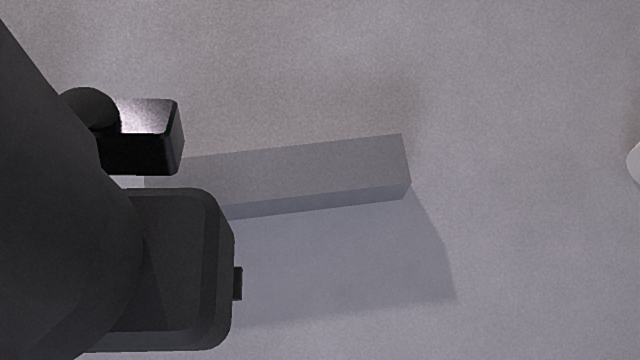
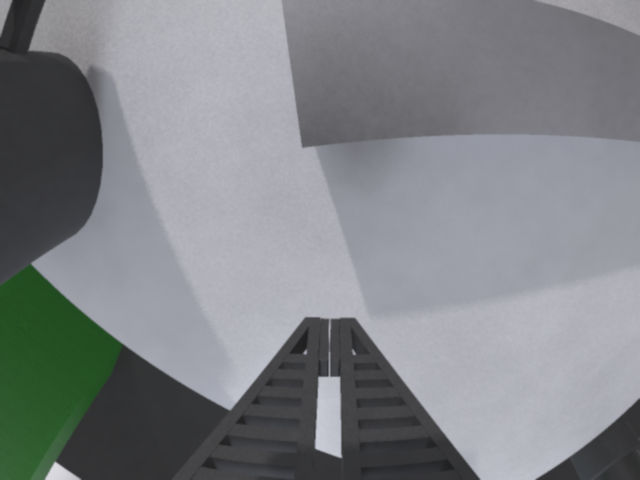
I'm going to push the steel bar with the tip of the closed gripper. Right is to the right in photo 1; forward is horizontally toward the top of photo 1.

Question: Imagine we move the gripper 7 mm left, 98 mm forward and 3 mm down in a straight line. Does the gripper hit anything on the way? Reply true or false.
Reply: true
